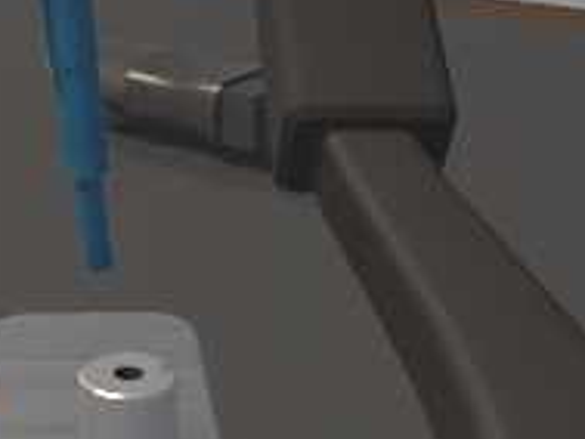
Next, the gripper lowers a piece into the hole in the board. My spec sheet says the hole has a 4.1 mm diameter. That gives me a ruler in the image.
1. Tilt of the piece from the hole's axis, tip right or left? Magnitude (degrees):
right, 6.8°
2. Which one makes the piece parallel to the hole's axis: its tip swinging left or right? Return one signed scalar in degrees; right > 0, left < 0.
-6.8
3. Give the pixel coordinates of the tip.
(99, 266)
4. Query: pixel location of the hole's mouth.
(128, 373)
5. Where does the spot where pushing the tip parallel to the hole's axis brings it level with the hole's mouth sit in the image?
(99, 379)
